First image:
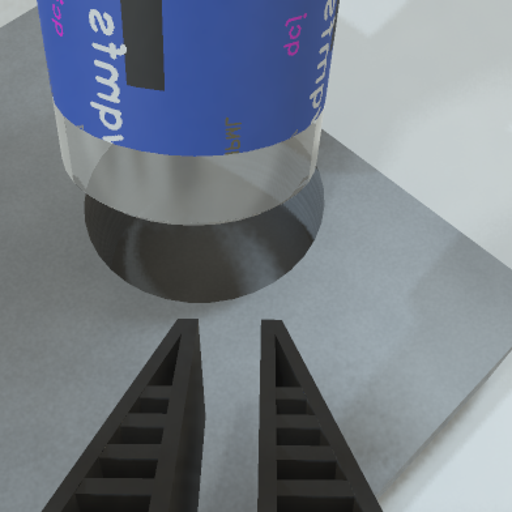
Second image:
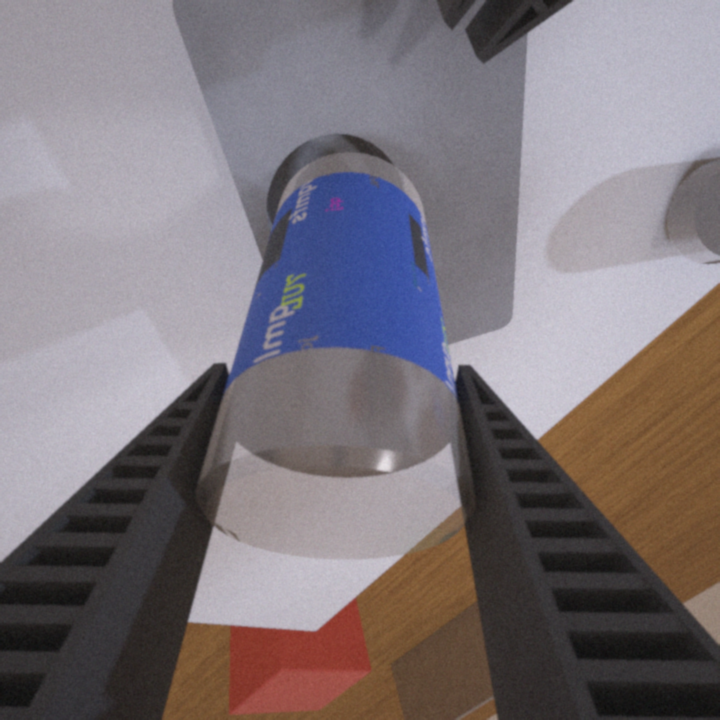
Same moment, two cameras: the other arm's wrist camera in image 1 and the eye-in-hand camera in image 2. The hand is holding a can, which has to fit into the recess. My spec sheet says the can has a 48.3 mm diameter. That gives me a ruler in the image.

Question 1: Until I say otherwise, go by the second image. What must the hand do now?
Tilt the can's rear end 14 degrees to the right and 13 degrees toward the top of the picture, pivoting on its leading end. Shift the can 1.6 mm to the left. Then slide it straight in.
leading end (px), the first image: (191, 156)
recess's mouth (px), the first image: (204, 196)
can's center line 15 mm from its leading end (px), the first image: (191, 82)
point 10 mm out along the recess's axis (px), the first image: (200, 166)
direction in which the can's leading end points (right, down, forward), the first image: [-0.06, 0.72, 0.69]
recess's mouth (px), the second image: (338, 213)
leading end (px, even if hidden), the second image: (351, 225)
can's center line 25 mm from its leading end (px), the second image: (349, 270)
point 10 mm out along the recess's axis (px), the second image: (344, 221)
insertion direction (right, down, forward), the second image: [-0.23, -0.56, 0.79]
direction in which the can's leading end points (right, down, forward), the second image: [0.01, -0.75, 0.66]
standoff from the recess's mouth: 14.3 mm
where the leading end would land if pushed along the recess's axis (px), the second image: (342, 213)
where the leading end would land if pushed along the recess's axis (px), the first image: (198, 200)

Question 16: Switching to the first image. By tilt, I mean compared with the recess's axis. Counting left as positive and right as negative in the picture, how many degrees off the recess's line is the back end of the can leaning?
-7°

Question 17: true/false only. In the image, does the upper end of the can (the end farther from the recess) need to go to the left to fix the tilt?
true
